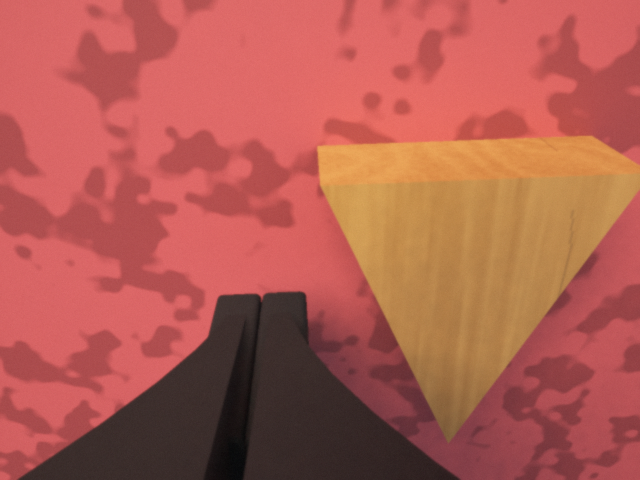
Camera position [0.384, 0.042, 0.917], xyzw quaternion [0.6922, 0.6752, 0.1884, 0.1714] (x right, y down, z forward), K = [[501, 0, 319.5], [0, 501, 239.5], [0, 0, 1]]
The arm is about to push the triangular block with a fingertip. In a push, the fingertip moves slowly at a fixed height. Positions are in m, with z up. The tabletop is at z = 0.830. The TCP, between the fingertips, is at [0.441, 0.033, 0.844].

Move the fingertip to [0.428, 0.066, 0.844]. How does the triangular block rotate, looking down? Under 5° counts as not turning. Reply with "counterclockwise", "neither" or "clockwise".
clockwise

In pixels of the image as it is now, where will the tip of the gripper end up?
[453, 247]

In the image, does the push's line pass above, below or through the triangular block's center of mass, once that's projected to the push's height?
Above it
